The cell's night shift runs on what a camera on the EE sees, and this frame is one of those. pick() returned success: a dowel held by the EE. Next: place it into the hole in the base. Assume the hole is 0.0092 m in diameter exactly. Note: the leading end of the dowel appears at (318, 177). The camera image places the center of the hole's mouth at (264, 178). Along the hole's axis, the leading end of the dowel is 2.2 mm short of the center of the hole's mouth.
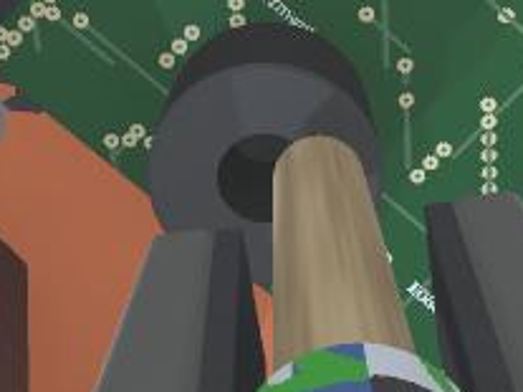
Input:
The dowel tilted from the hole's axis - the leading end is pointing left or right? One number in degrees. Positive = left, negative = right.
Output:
1
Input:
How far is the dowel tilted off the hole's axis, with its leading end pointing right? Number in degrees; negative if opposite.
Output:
-1
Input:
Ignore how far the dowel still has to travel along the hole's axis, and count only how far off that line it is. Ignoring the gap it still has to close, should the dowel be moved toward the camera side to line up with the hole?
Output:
No
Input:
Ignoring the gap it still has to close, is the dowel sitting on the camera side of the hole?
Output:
Yes
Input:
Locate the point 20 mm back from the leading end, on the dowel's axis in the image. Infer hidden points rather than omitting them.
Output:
(331, 272)
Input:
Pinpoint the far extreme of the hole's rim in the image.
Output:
(265, 222)
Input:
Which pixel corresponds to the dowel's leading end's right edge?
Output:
(355, 176)
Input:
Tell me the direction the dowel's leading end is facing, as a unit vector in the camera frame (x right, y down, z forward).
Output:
[0.00, -0.14, 0.99]
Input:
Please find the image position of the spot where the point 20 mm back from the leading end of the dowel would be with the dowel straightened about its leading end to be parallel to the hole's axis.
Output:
(327, 292)
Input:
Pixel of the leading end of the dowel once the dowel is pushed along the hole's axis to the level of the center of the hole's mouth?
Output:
(317, 167)
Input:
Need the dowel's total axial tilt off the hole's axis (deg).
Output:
5
